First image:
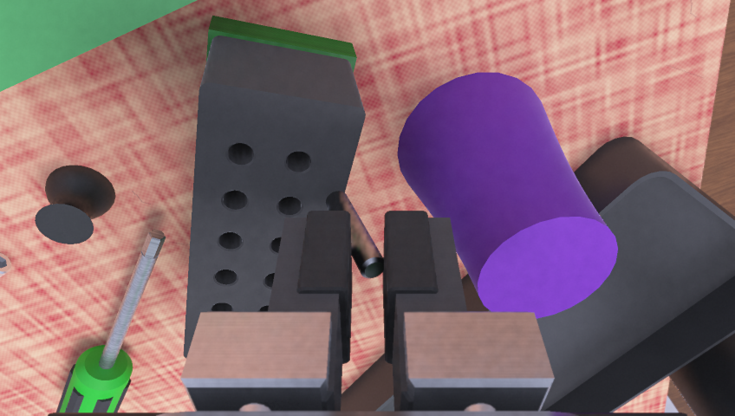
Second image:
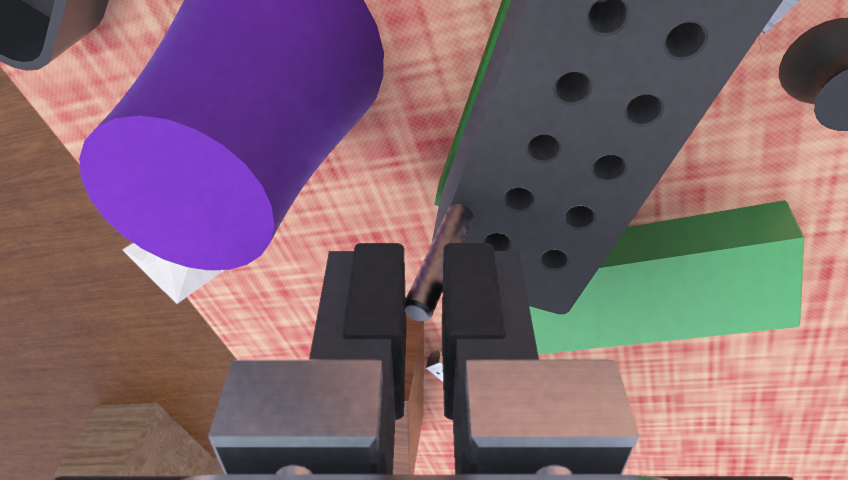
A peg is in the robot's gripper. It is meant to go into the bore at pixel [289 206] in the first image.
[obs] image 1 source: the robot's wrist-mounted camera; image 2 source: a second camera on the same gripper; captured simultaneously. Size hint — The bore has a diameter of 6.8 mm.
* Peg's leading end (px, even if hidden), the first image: [335, 199]
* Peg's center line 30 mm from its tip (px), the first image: [371, 264]
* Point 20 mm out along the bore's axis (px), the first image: [291, 253]
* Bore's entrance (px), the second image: [518, 200]
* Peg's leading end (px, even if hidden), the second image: [461, 212]
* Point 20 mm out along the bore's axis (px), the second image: [516, 258]
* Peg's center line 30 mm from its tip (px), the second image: [419, 305]
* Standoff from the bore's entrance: 2 mm
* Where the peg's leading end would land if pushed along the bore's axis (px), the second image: [462, 205]
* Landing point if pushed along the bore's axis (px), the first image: [335, 194]
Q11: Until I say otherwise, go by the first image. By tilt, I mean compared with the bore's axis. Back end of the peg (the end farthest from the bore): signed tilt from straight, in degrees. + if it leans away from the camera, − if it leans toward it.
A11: -3.1°
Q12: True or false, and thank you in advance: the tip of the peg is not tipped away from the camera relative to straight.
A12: False
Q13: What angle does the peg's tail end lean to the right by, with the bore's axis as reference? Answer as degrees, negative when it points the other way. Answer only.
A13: 11.2
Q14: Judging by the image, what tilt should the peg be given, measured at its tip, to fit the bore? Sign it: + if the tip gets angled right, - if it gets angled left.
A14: 11.2°
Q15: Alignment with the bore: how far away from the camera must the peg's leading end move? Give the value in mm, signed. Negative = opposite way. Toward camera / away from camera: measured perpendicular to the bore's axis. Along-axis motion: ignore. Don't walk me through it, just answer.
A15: 3
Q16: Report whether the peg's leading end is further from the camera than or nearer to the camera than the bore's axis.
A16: Nearer
